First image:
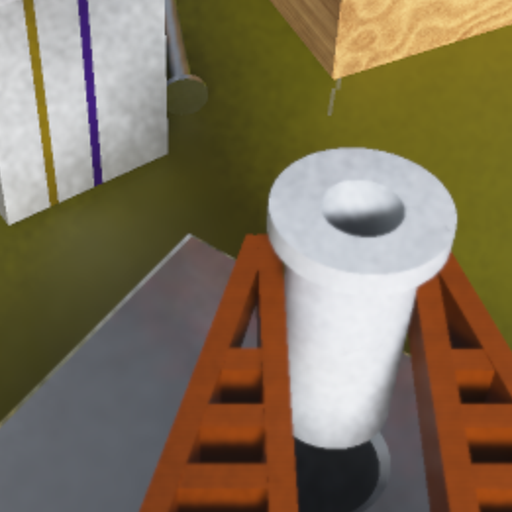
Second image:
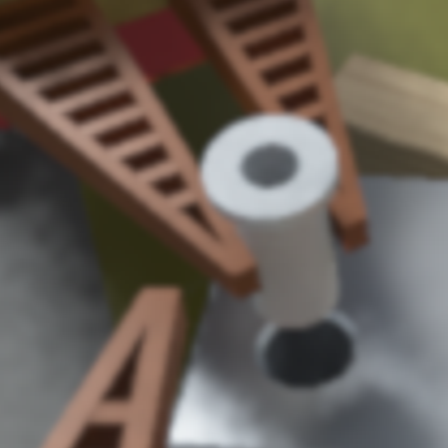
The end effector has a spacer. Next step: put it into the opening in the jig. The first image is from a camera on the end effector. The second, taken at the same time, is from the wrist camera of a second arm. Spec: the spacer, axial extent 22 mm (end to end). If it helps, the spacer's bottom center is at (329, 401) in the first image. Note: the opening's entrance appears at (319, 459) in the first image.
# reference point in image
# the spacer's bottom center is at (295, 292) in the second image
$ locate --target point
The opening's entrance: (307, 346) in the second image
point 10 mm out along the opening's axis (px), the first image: (329, 396)
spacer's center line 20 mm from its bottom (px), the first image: (359, 227)
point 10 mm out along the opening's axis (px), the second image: (297, 294)
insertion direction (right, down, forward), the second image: [0.04, 0.60, 0.80]
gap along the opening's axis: 9.9 mm
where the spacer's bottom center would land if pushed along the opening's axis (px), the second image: (306, 344)
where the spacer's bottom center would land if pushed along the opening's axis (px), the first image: (320, 463)
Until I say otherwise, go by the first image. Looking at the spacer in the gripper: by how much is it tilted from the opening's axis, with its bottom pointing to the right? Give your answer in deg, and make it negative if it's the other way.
-1
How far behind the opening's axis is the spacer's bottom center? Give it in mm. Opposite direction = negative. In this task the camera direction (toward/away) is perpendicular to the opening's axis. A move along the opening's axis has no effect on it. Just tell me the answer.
-0.4
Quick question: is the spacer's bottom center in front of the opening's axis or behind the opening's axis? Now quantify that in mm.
in front, 0.4 mm
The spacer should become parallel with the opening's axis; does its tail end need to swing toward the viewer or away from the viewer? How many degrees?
toward, 5 degrees
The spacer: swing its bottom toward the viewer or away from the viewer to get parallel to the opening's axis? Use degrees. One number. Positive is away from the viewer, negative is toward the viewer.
5
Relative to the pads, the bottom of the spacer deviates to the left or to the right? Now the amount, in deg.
left, 1 degree
